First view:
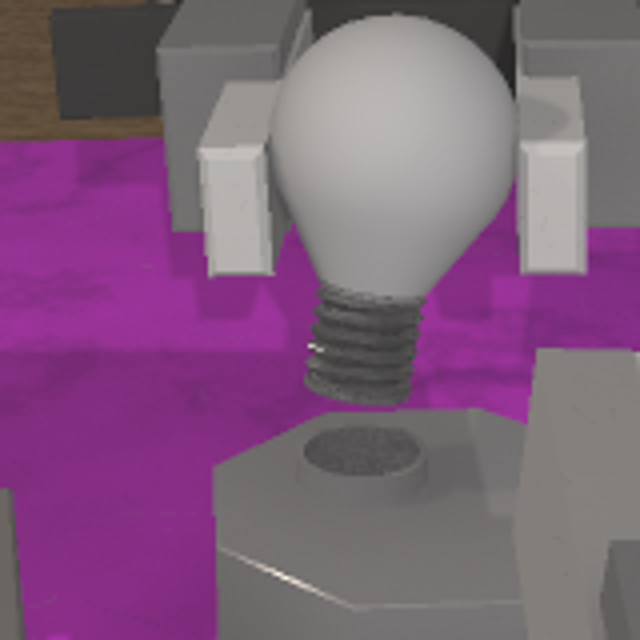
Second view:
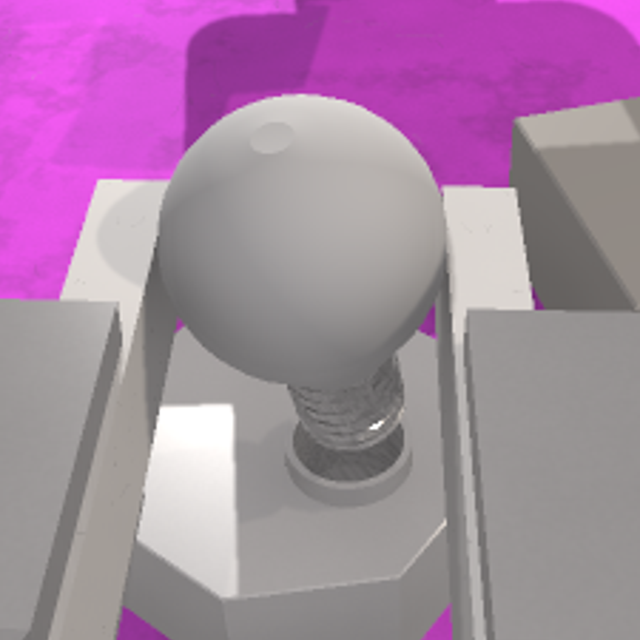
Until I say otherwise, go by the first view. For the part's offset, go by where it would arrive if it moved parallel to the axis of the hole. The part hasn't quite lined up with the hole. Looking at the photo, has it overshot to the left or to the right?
It has overshot to the left.
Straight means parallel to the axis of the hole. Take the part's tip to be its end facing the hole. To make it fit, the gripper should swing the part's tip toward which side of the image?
Right
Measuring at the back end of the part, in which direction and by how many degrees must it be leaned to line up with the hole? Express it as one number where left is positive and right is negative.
+8°
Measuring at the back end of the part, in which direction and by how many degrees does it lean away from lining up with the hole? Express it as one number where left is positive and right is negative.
-8°
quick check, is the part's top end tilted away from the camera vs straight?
yes
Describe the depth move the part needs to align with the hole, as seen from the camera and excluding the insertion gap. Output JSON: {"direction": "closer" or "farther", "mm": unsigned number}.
{"direction": "closer", "mm": 1.9}
